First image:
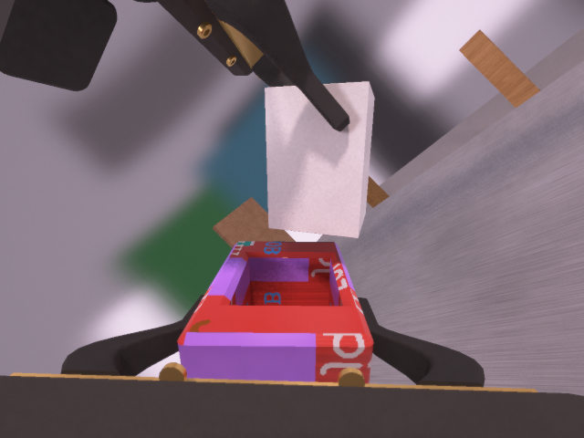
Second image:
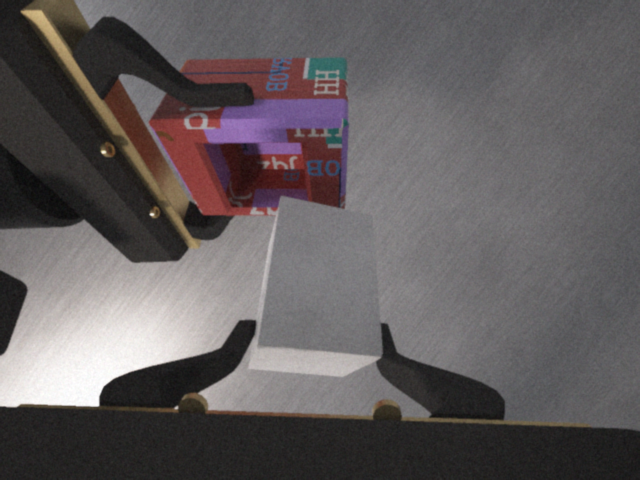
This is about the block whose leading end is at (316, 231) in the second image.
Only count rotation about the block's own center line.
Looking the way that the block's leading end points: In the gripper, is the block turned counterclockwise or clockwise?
Clockwise

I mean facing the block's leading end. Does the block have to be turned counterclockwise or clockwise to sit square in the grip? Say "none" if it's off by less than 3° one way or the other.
Clockwise

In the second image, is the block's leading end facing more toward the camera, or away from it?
Away

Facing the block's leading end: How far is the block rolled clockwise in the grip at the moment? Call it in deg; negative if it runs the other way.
-17.6

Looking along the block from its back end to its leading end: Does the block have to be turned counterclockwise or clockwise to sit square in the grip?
Counterclockwise
